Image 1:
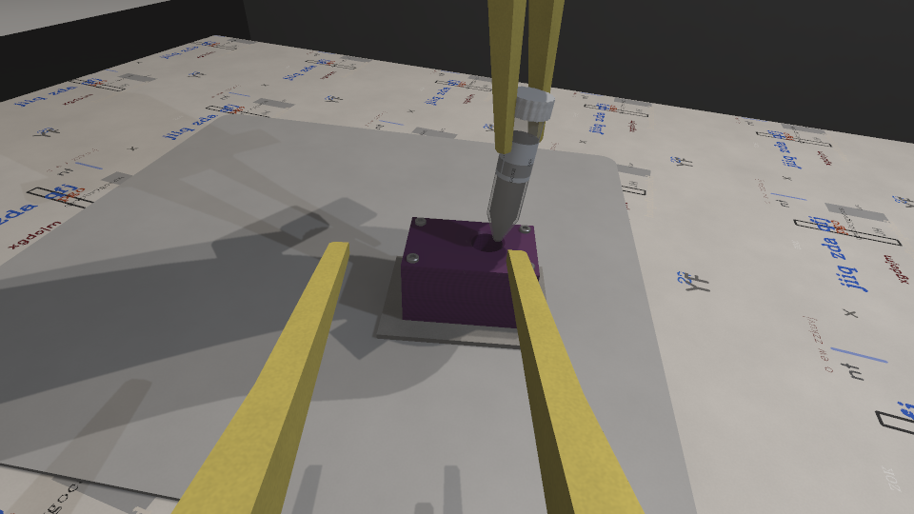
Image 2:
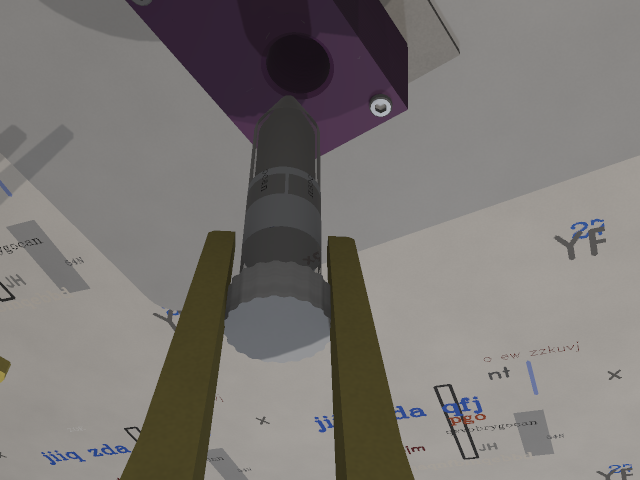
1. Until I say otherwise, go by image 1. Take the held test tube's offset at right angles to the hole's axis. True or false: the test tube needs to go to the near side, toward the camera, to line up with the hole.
False
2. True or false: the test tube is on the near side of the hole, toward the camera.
True
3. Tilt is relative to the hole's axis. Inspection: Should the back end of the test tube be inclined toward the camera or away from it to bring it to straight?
The back end should be inclined 3° toward the camera.
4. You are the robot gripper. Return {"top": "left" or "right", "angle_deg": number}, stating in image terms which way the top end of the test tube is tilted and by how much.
{"top": "right", "angle_deg": 5}
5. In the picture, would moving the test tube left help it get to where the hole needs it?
Yes
